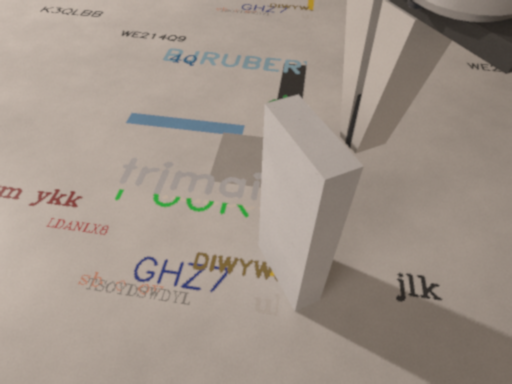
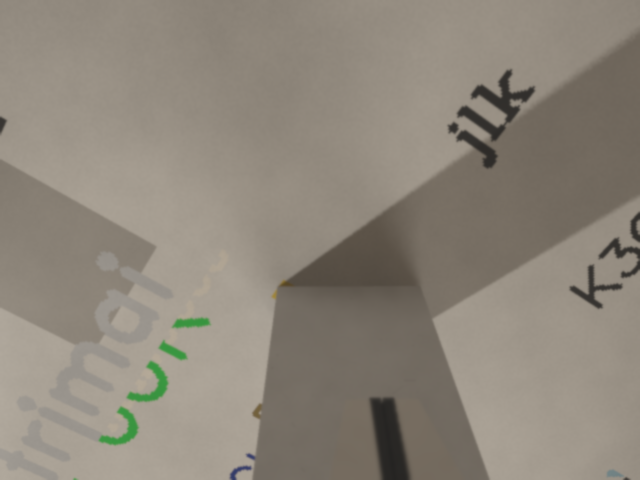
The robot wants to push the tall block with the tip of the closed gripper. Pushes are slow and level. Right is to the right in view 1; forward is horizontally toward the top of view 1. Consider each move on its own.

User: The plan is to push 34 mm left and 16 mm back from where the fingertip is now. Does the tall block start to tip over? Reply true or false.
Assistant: true

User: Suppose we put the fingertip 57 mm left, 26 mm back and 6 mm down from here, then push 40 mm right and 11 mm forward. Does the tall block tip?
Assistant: Yes.
